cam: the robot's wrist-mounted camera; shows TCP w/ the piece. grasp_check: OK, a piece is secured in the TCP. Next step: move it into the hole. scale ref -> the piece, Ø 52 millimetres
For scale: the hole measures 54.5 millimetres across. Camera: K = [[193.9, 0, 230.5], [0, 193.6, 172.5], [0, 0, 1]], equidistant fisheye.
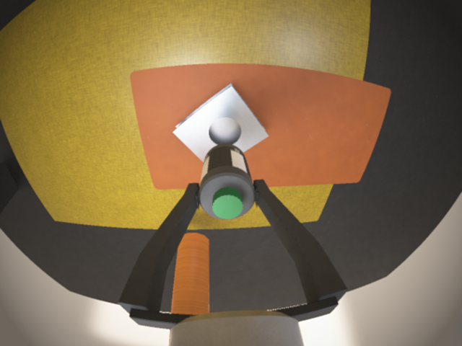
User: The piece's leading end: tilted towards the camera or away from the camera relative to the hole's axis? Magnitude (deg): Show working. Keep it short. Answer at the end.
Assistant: If it were straight, the piece would be seen about 34° from end-on
It's seen about 25° from end-on
Its tail end leans 34 - 25 = 9° towards the camera, so its leading end points away from the camera
=> 9° away

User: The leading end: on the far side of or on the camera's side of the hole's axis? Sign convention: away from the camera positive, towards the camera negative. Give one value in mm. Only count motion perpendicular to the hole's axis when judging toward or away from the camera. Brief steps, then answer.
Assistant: Leading end at (225, 162), hole at (225, 132)
Gap along the axis ≈ 92.9 mm
Pushed straight in, it lands at (223, 131)
Its miss has a component of 1.1 px towards the camera
Scale that way ≈ 0.55 px/mm
Offset = 1.1 / 0.55 = 2.0 mm
=> -2.0

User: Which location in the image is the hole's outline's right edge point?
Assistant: (241, 131)

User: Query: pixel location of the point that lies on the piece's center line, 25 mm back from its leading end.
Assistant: (225, 172)

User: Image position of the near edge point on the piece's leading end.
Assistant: (224, 144)

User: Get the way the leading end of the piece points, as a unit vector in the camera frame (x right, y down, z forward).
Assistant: [-0.05, -0.47, 0.88]

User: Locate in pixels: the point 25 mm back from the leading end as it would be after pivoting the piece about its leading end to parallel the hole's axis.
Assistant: (225, 175)
